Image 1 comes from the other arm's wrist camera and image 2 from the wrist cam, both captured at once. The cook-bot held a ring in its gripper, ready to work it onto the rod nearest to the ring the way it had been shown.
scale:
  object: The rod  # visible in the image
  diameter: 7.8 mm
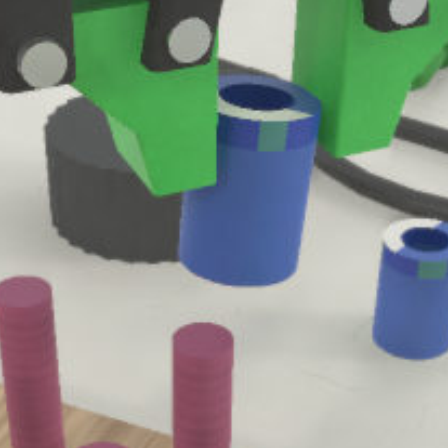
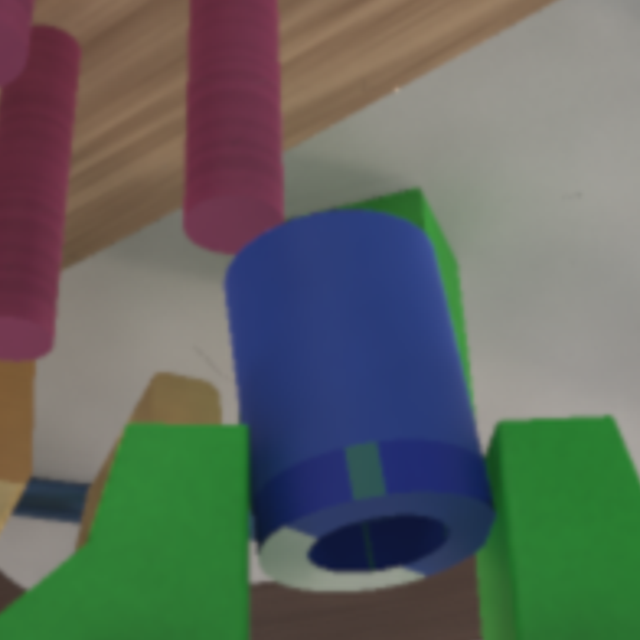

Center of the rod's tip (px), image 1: (202,339)
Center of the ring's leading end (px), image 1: (237,260)
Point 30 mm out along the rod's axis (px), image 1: (204,112)
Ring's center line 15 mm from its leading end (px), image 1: (251,146)
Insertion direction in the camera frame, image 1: [0.00, 0.79, 0.62]
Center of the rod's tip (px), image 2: (233,226)
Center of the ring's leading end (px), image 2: (329,272)
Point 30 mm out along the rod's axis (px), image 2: (235,602)
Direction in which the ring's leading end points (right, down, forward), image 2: [-0.11, -0.70, 0.70]
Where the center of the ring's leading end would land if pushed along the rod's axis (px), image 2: (325,189)
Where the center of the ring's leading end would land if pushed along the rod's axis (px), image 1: (236,309)
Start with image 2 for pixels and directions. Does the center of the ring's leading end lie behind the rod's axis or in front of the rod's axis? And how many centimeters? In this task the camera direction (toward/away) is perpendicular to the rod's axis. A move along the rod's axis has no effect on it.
In front, 0.43 cm
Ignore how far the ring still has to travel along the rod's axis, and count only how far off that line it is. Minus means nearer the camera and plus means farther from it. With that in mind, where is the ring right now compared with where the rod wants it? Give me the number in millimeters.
-4.3 mm
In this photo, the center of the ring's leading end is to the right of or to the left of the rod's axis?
Right
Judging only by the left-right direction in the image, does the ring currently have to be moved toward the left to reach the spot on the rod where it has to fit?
Yes
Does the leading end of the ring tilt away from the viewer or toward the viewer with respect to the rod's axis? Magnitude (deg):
Away, 1°
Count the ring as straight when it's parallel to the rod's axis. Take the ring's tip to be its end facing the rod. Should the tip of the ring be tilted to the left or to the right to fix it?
The tip should be tilted to the right.
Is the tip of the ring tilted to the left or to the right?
The tip is tilted to the left.
